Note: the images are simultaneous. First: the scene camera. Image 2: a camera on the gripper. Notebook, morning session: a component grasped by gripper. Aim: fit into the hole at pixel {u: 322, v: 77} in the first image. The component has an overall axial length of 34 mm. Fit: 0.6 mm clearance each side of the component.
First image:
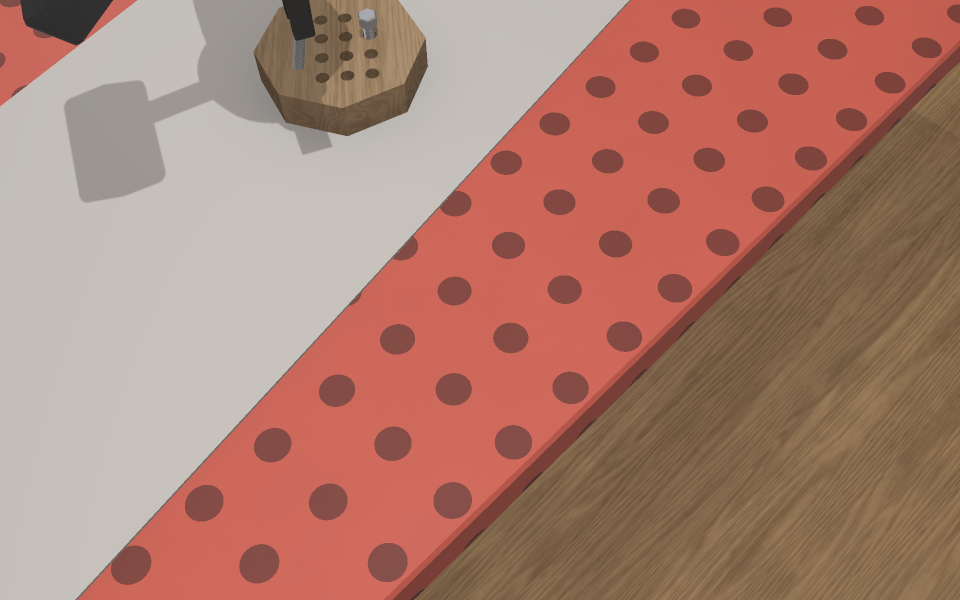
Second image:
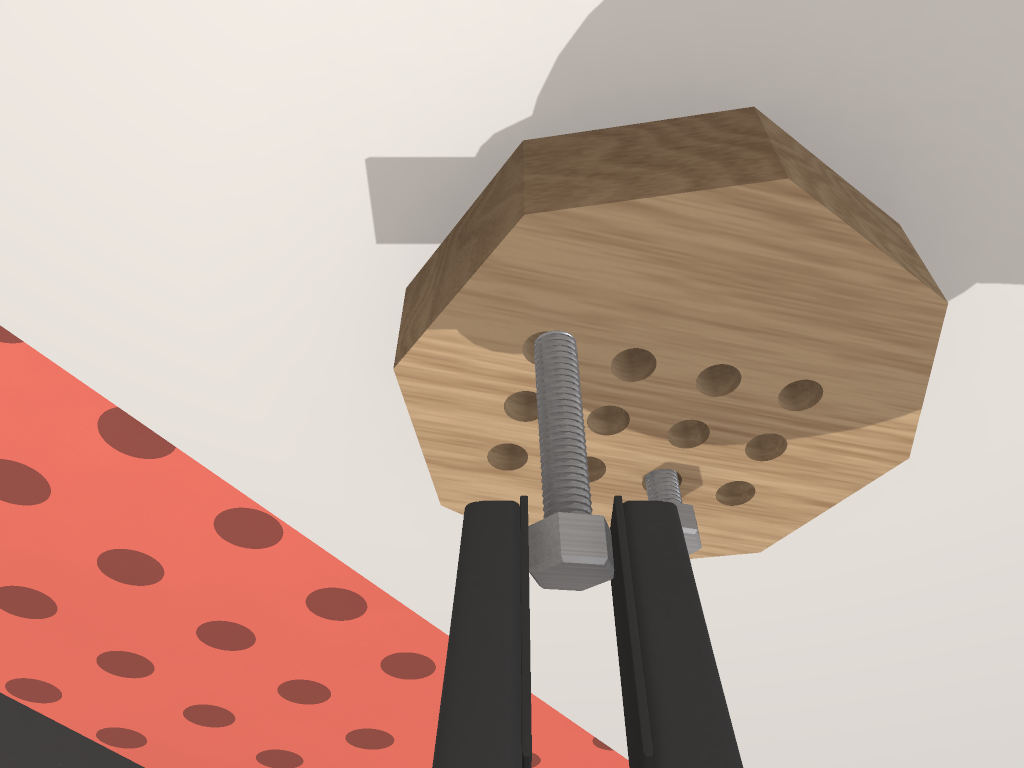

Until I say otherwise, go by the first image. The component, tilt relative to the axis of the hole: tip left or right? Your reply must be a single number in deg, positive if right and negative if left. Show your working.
Tip at (298, 66)
10 mm back along its center line: (298, 51)
If it were straight, that would be at (295, 52)
The difference has a component of 4.1 px right
At about 2.01 px/mm, that's 4.1 / 2.01 = 2.0 mm
Its back end leans asin(2.0 / 10) = 12° that way, so its tip points left
=> -12

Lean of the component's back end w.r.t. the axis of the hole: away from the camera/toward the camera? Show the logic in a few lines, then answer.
If it were straight, the component would be seen about 46° from end-on
It's seen about 50° from end-on
Its back end leans 50 - 46 = 4° away from the camera, so its tip points toward the camera
=> Away

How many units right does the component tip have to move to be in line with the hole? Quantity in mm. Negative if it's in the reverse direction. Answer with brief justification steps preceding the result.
Tip at (298, 66), hole at (322, 77)
Gap along the axis ≈ 11.1 mm
Pushed straight in, it lands at (301, 82)
Its miss has a component of 21.0 px left
Scale that way ≈ 1.94 px/mm
Offset = 21.0 / 1.94 = 10.8 mm
=> +10.8

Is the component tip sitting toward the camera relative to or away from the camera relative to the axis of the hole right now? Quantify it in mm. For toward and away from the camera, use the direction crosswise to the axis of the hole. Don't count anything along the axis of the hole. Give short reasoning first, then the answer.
The first image: tip at (298, 66), hole at (322, 77)
The second image: tip at (555, 342), hole at (545, 349)
Let g be the gap along the axis, d the offset away from the first image's camera, and s the offset to the right in the first image
s ≈ -10.8 mm
In the first image it looks 7.5 mm out along the axis: 0.71 g + 0.7 d + 0.01 s = 7.5
In the second image it looks 1.3 mm across the axis (right is positive): 0.99 d - 0.16 s = 1.3
Solving: g = 11.1 mm, d = -0.4 mm
=> Toward, 0.4 mm

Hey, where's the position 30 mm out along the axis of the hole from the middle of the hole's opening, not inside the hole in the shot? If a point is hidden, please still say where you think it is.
(313, 34)

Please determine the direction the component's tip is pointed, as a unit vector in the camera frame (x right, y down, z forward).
[-0.17, 0.61, 0.77]

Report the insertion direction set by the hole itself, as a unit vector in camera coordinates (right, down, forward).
[0.01, 0.54, 0.84]

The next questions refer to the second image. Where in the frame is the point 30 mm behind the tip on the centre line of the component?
(570, 546)

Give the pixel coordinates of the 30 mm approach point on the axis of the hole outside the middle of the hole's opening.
(552, 501)

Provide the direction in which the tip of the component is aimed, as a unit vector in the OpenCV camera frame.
[-0.03, -0.82, 0.57]

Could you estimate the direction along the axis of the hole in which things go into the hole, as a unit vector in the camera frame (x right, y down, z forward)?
[0.00, -0.68, 0.73]

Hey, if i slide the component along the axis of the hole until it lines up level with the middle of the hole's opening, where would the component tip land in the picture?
(552, 293)

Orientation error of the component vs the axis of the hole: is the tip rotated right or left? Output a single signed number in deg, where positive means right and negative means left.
-1

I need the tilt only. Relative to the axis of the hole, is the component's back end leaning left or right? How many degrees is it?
Right, 1°
